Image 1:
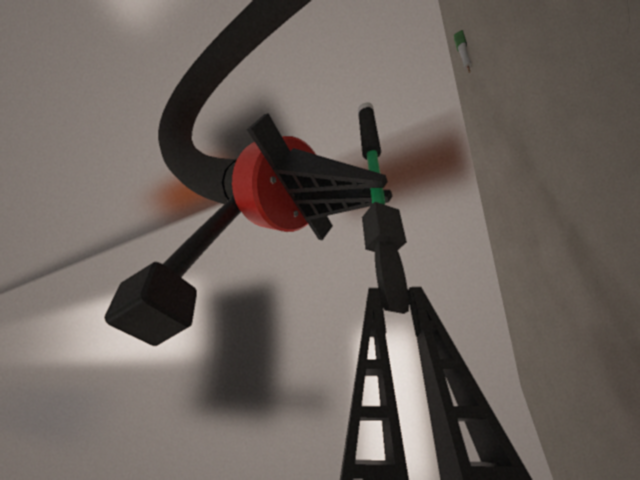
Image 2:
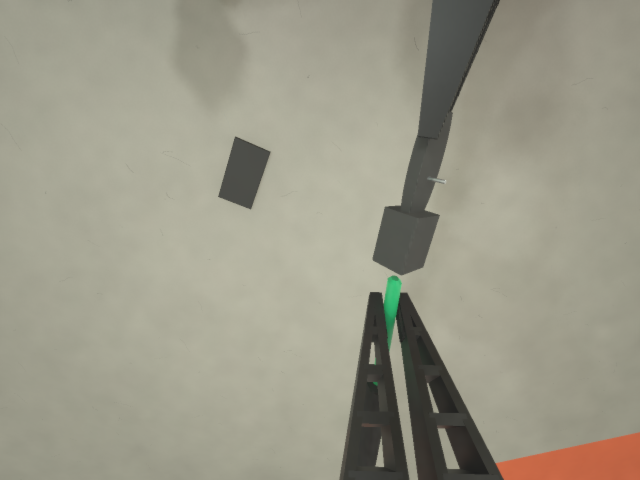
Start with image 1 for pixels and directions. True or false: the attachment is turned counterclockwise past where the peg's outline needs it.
False

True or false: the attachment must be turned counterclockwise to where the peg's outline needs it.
True

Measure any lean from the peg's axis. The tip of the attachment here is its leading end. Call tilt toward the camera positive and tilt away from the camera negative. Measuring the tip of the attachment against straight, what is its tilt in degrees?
+5.6°

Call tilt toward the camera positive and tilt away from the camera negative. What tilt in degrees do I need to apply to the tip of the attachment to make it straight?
-5.6°

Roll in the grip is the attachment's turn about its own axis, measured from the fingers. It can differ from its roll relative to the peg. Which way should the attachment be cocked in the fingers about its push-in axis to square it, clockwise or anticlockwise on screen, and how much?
anticlockwise, 25.4°
